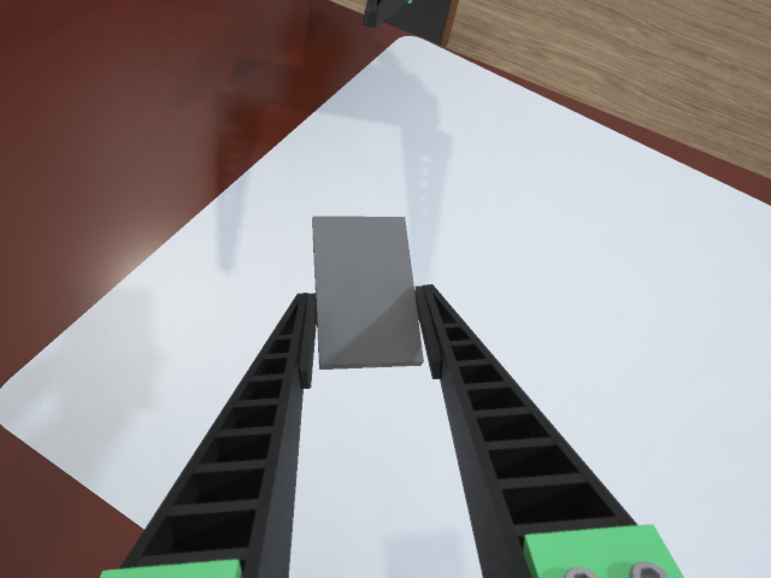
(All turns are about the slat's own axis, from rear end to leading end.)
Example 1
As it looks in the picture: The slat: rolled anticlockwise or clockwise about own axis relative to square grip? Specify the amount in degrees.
Clockwise, 9°

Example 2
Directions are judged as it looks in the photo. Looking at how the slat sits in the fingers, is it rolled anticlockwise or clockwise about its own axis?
Clockwise

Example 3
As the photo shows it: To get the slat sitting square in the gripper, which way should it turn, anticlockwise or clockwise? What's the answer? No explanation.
Anticlockwise

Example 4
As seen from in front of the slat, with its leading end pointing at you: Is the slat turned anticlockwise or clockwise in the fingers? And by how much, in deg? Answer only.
Anticlockwise, 9°
